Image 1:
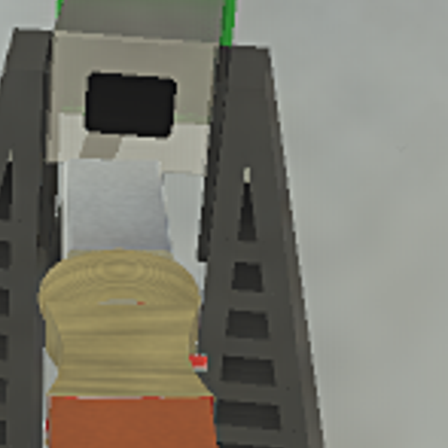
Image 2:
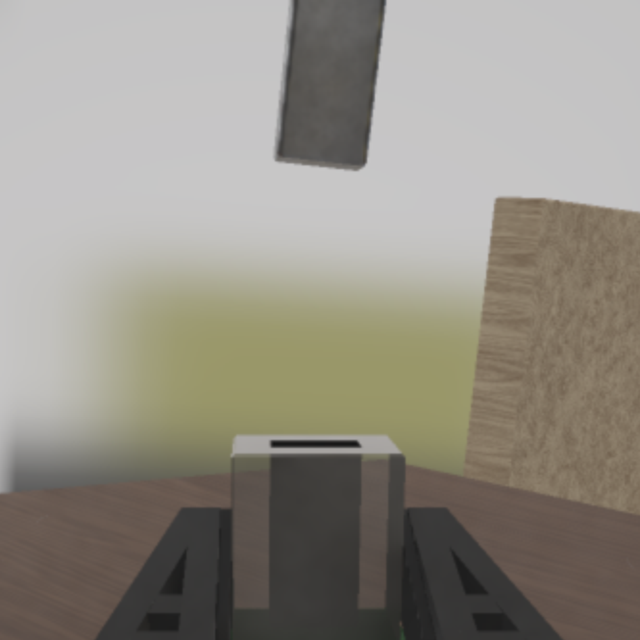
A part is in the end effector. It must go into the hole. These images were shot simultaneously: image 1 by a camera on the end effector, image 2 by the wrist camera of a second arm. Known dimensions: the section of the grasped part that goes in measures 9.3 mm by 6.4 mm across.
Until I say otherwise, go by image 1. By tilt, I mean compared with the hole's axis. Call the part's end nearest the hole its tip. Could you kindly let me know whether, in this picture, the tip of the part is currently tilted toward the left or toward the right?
The tip is tilted toward the left.
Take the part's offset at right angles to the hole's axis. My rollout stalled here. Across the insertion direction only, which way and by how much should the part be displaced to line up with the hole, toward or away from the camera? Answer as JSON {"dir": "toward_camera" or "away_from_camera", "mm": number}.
{"dir": "away_from_camera", "mm": 1}
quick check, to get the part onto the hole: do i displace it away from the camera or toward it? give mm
away from the camera, 1 mm
